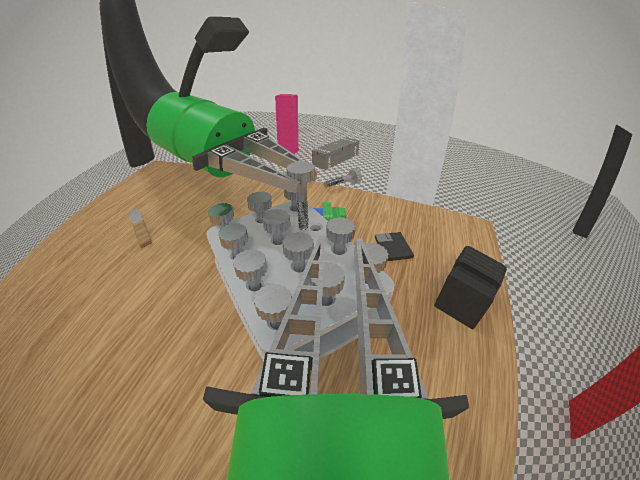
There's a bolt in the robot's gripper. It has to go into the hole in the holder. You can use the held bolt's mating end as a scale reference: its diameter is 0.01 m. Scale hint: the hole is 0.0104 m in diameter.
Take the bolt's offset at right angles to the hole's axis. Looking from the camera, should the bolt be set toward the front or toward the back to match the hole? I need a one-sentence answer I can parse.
It should be set toward the back.
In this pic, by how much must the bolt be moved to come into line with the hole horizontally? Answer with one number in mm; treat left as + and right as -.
-11.4 mm
